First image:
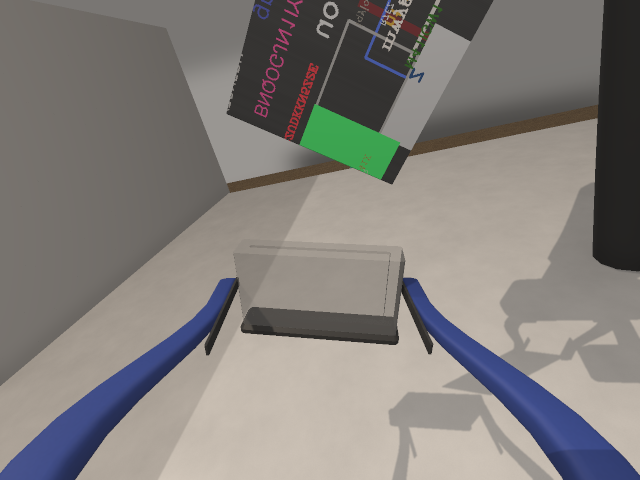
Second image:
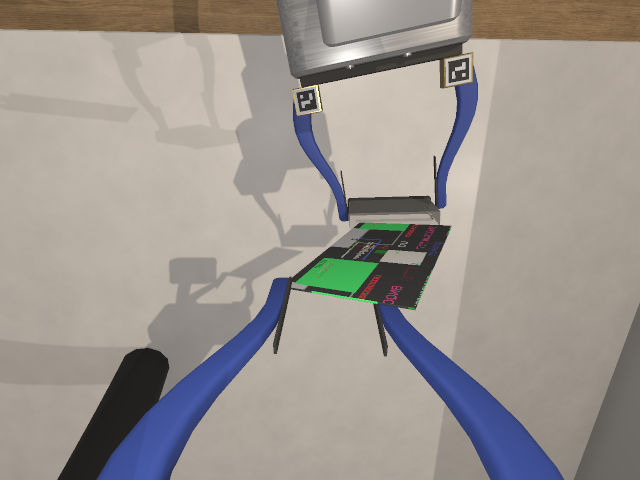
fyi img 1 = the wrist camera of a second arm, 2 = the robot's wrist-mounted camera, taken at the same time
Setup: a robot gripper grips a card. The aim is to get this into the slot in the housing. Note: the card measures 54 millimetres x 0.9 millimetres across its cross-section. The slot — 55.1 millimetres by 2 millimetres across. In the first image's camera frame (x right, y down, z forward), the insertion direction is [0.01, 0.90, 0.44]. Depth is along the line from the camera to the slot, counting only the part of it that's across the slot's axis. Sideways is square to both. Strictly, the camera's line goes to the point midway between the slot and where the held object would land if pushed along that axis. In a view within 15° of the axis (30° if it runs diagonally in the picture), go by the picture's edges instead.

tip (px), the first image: (312, 150)

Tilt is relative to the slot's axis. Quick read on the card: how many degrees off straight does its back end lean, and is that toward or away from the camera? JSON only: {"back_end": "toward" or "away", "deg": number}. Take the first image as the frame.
{"back_end": "toward", "deg": 3}

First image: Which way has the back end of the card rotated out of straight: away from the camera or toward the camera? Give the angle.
Toward the camera, 3°
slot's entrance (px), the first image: (318, 249)
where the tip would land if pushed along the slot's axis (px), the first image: (314, 263)
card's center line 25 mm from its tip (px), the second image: (390, 239)
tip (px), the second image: (402, 224)

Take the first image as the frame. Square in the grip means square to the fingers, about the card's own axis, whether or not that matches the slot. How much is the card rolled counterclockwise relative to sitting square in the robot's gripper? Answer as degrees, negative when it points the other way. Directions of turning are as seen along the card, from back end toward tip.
8
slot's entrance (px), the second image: (393, 220)
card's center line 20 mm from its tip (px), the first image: (339, 82)
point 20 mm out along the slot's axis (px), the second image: (397, 229)
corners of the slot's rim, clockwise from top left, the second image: (356, 219), (432, 218), (432, 220), (356, 222)
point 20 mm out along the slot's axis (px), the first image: (318, 201)

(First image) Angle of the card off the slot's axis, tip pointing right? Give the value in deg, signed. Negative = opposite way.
-23

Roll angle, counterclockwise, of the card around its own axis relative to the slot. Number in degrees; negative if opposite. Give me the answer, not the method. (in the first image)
4

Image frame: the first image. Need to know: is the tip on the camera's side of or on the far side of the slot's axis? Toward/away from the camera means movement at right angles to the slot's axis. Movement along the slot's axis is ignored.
camera's side

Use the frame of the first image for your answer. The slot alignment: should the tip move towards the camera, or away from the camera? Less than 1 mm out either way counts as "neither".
away

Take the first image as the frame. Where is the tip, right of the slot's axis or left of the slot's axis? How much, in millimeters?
1.5 mm left
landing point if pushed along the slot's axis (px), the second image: (394, 205)
